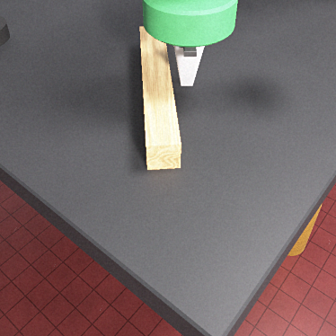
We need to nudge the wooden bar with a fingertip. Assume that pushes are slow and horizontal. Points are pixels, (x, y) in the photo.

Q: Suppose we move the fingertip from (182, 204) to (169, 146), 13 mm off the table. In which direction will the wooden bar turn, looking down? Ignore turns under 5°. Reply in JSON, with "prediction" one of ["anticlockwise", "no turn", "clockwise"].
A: {"prediction": "no turn"}
